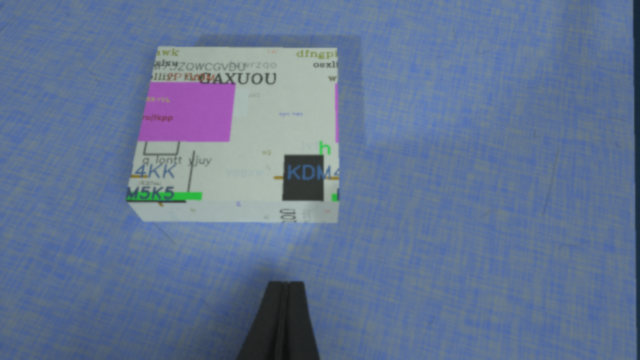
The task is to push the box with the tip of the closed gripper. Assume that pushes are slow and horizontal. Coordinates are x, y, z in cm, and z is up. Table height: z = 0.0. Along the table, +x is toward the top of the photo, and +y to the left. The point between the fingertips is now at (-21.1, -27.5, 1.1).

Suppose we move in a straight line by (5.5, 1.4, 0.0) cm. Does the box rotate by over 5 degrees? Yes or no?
No

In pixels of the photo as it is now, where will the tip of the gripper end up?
(255, 166)

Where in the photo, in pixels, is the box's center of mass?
(244, 131)
